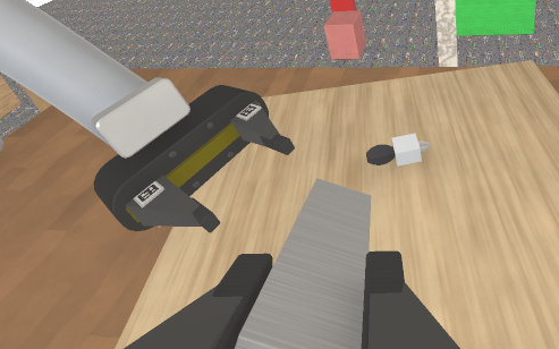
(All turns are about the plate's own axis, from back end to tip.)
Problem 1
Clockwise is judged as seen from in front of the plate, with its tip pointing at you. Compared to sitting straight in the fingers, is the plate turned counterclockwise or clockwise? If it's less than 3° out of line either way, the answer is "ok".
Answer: Counterclockwise
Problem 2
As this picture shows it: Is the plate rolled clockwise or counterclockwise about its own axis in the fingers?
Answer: Clockwise
